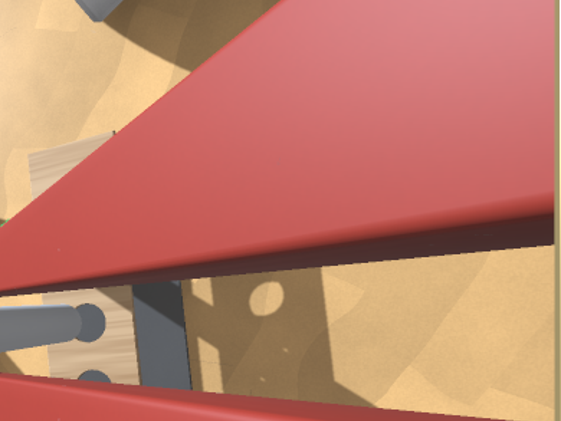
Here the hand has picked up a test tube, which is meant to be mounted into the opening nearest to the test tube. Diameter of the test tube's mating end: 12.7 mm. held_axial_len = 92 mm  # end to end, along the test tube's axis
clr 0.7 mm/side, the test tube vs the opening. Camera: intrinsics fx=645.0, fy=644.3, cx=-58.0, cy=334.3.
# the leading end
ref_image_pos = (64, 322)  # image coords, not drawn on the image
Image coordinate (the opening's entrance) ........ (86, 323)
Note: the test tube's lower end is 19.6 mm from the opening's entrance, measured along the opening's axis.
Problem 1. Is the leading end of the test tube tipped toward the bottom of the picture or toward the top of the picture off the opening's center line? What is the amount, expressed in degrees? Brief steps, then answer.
Leading end at (64, 322)
30 mm back along its center line: (24, 326)
If it were straight, that would be at (26, 323)
The difference has a component of 3.9 px toward the bottom of the picture
At about 3.37 px/mm, that's 3.9 / 3.37 = 1.2 mm
Its back end leans asin(1.2 / 30) = 2° that way, so its leading end points toward the top of the picture
Answer: 2° up
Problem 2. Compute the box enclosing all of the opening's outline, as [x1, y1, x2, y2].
[68, 303, 106, 342]
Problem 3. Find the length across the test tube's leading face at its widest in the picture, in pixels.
34
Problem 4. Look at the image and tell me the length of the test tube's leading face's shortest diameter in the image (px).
32
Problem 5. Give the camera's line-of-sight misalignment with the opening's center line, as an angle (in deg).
20
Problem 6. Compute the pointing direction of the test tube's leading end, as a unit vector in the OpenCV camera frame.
[0.55, -0.05, 0.83]
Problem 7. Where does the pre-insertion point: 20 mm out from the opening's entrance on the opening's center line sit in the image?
(65, 323)
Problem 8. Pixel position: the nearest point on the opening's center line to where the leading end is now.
(66, 323)
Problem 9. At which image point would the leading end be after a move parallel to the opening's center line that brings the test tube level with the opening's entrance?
(85, 322)
